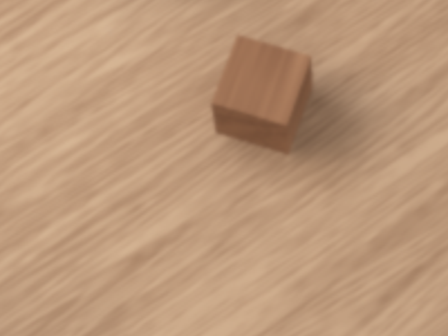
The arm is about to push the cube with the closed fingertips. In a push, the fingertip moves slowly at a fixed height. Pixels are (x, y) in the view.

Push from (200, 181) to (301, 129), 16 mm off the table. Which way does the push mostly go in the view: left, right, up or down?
right

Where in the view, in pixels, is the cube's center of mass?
(263, 95)

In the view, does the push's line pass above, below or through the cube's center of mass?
Below it

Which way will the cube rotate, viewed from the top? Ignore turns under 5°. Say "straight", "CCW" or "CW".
CCW
